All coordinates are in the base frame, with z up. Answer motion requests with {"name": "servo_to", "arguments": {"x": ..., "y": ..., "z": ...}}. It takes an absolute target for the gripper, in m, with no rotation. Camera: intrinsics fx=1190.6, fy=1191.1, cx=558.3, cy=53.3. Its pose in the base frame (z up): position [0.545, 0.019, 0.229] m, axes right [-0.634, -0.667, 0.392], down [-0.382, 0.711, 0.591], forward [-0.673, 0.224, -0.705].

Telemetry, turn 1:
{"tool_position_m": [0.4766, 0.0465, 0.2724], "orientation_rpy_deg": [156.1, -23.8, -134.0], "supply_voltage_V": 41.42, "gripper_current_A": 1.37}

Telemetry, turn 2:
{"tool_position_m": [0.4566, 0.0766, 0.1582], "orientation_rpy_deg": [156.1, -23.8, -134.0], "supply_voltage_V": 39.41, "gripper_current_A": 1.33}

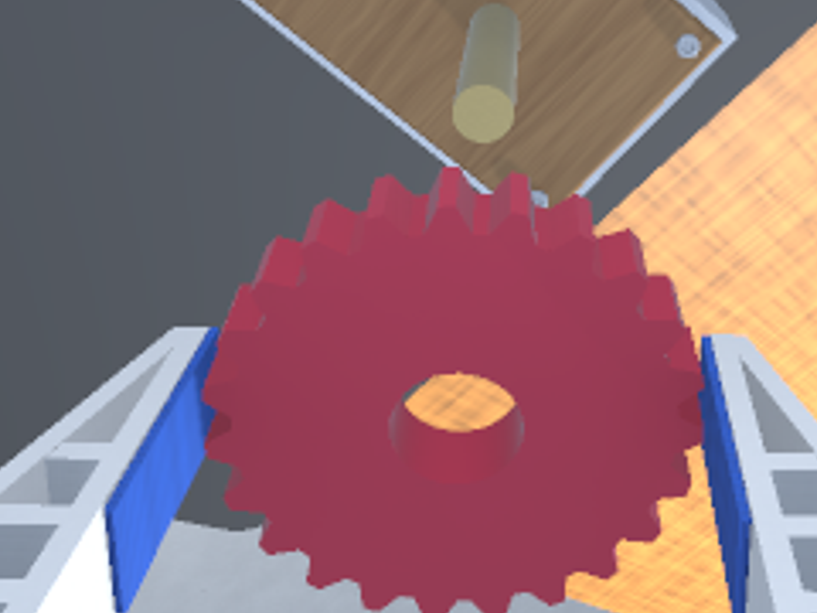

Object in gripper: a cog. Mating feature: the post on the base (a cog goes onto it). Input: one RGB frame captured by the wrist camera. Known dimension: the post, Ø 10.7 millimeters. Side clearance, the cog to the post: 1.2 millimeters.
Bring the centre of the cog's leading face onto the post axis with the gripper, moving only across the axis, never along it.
{"name": "servo_to", "arguments": {"x": 0.4559, "y": 0.0800, "z": 0.1586}}
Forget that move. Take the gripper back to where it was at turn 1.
{"name": "servo_to", "arguments": {"x": 0.4766, "y": 0.0465, "z": 0.2724}}
